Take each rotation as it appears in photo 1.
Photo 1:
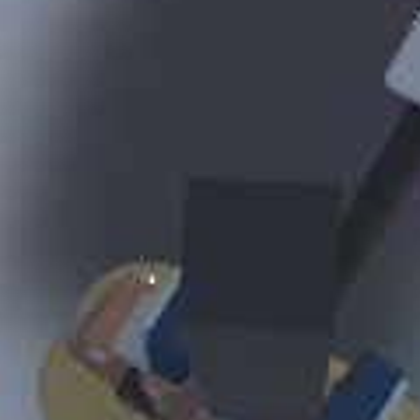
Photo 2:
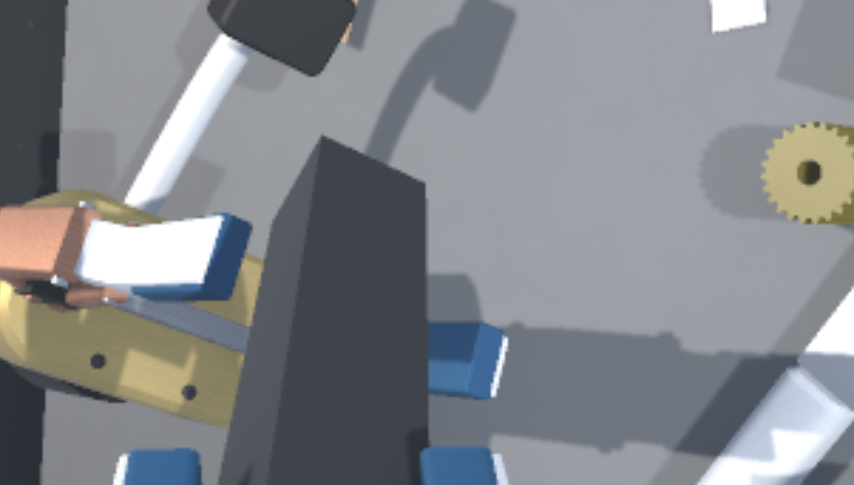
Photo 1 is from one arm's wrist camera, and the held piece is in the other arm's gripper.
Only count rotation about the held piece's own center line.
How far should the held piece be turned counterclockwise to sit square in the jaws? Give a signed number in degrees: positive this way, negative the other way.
-26
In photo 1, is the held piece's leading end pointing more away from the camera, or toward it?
toward
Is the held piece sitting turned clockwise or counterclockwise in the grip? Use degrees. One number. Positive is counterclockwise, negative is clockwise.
26
